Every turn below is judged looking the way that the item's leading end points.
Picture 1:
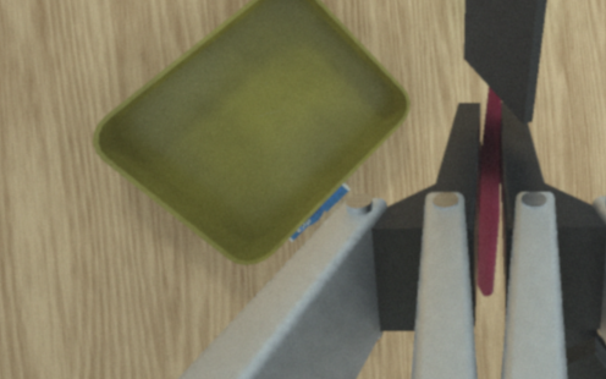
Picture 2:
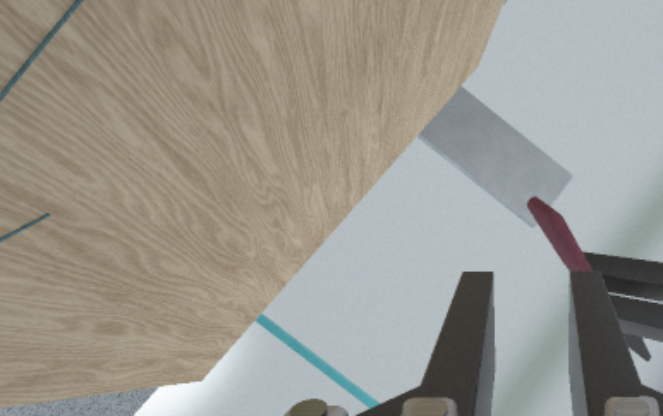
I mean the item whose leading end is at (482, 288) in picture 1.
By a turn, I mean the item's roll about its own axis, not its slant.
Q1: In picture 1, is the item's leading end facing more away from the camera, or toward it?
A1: Away
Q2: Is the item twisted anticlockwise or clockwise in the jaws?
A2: Anticlockwise
